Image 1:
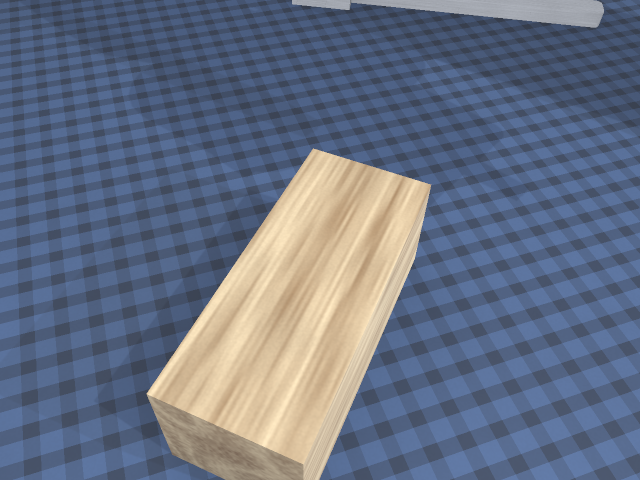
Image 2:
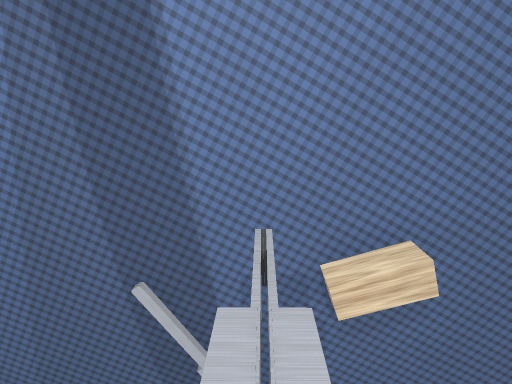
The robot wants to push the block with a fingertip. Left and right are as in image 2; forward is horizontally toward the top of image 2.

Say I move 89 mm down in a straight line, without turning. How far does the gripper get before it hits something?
All the way
